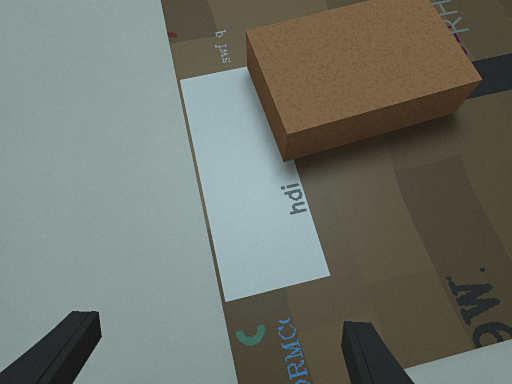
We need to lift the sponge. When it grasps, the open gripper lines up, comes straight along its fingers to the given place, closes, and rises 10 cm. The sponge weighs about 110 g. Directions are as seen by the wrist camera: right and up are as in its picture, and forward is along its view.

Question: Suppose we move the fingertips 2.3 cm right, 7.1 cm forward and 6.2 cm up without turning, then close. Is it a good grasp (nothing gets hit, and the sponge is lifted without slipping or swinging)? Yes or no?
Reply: No

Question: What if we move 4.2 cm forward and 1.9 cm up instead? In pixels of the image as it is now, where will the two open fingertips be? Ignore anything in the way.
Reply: (148, 231) and (315, 237)

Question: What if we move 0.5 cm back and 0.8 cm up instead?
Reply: (91, 298) and (347, 308)

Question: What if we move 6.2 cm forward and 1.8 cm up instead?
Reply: (161, 230) and (308, 235)
